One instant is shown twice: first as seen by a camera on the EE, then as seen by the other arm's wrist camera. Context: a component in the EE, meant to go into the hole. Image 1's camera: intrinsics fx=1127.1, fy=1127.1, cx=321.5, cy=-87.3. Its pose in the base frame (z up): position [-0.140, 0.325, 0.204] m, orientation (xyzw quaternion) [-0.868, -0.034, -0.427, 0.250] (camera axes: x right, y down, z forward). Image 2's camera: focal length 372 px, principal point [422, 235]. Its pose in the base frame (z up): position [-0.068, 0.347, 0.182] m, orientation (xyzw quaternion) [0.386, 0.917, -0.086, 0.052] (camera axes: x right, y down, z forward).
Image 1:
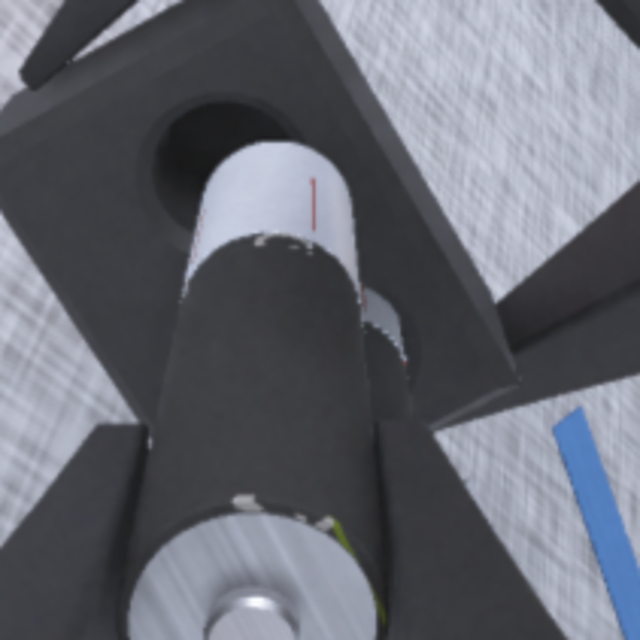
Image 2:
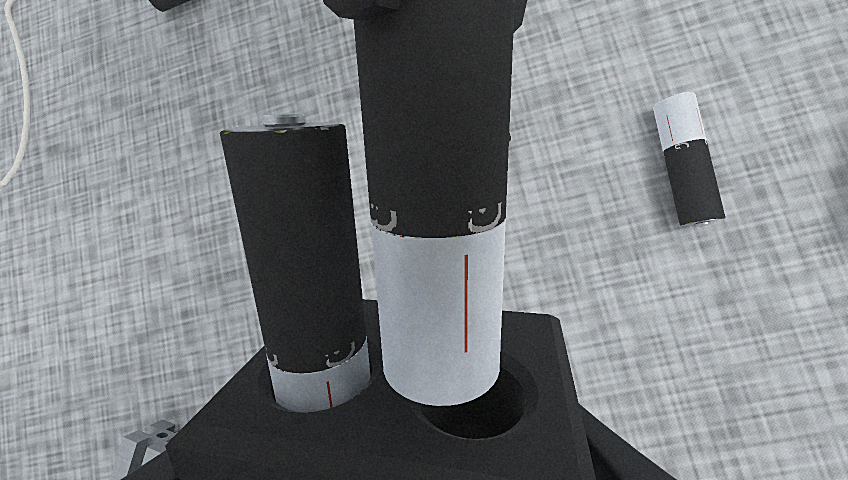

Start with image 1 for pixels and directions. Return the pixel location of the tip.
[276, 211]
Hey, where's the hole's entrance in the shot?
[224, 177]
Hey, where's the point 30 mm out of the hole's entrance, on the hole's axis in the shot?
[195, 338]
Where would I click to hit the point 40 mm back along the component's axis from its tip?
[260, 494]
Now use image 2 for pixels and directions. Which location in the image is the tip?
[441, 364]
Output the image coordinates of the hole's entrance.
[470, 384]
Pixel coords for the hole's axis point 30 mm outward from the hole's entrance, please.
[472, 168]
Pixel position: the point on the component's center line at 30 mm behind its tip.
[435, 110]
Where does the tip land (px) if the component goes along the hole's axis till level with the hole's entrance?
[441, 405]
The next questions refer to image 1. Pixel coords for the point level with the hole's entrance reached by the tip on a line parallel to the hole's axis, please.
[278, 183]
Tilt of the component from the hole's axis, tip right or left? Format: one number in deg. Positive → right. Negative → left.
0
